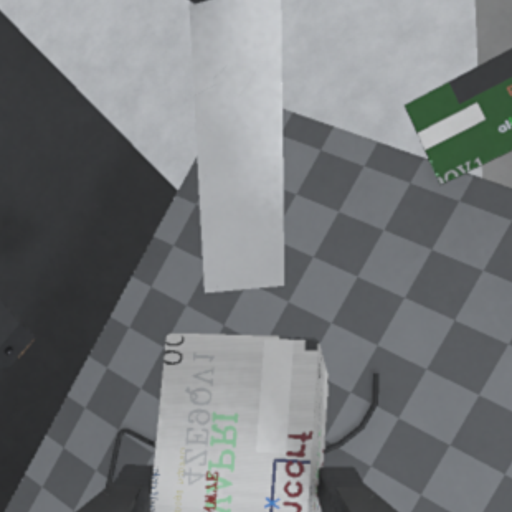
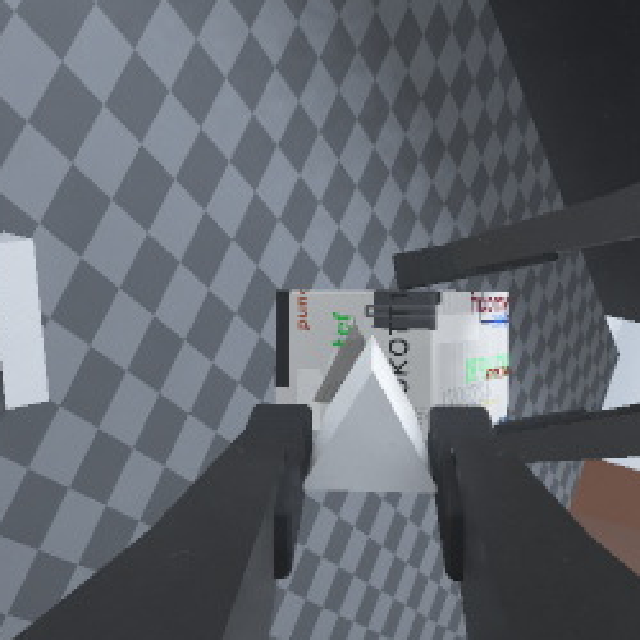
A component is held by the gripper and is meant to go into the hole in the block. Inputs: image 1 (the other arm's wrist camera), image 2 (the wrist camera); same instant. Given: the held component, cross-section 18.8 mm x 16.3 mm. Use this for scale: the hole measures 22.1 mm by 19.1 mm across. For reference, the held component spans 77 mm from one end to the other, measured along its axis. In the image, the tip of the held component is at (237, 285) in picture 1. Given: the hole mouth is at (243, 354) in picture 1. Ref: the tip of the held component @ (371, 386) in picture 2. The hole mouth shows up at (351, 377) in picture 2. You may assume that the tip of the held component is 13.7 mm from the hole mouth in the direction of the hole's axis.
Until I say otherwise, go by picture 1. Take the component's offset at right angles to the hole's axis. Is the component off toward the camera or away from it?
toward
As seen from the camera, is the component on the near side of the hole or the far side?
near
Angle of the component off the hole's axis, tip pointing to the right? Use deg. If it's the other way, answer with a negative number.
6
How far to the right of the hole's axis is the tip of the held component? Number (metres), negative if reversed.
-0.003
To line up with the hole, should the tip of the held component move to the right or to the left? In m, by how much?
Right, 0.003 m
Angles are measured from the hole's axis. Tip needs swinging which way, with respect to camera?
Toward the camera.
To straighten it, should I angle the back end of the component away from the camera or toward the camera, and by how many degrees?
Away from the camera, 28 degrees
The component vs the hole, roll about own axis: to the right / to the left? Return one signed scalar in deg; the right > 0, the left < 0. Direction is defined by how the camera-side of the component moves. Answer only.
-1
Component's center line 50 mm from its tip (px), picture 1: (229, 41)
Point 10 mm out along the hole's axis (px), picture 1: (246, 315)
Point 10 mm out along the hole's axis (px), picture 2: (329, 380)
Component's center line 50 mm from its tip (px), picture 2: (370, 421)
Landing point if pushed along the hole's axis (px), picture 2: (400, 381)
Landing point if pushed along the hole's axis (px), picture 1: (233, 343)
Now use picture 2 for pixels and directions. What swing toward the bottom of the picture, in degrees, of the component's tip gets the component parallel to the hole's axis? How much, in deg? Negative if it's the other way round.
6
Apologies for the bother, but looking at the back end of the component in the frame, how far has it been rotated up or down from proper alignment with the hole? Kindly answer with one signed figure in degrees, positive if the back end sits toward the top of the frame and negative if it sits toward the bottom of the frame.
-6°
